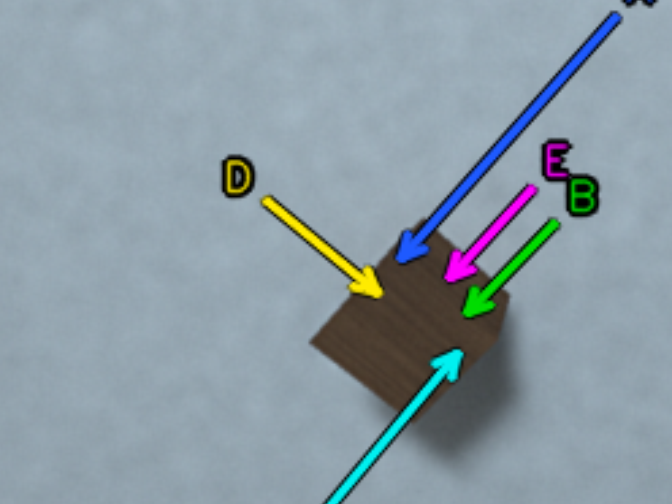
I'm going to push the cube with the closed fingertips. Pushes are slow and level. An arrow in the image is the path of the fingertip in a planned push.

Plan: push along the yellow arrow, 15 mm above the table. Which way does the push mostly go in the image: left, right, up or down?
right

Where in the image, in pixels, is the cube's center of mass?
(418, 316)

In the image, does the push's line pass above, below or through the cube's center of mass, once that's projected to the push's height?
Through it

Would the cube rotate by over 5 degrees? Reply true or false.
false
